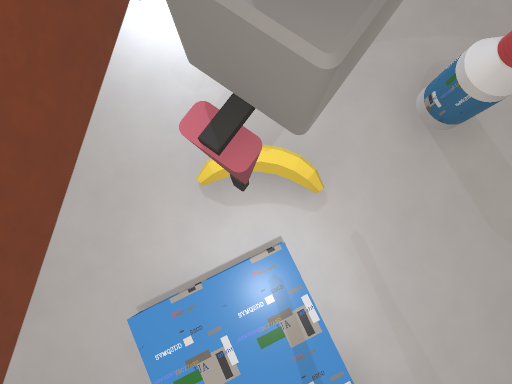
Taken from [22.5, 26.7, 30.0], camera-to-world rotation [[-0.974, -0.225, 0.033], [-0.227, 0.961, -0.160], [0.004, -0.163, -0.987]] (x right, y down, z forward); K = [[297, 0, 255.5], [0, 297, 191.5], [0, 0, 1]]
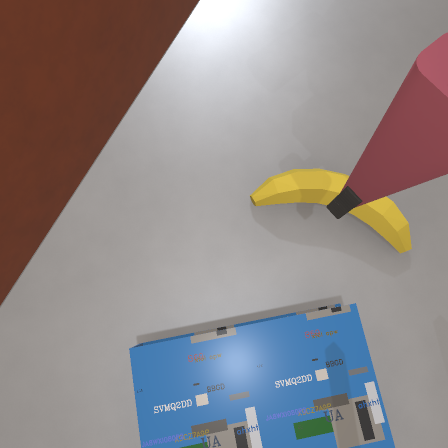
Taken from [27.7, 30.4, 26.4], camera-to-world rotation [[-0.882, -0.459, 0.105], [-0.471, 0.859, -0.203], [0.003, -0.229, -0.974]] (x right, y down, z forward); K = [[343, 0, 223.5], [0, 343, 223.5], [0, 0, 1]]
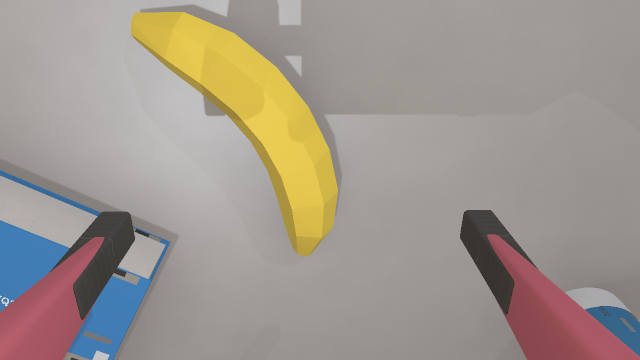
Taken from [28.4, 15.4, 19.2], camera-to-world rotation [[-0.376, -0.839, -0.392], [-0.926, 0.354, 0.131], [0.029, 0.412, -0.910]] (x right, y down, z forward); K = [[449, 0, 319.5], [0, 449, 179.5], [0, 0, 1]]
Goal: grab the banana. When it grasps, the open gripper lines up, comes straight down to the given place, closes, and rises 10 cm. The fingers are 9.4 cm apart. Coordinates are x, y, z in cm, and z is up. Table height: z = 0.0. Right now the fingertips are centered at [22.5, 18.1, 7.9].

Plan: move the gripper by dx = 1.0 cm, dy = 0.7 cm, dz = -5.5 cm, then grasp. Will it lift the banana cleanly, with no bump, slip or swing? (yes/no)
no
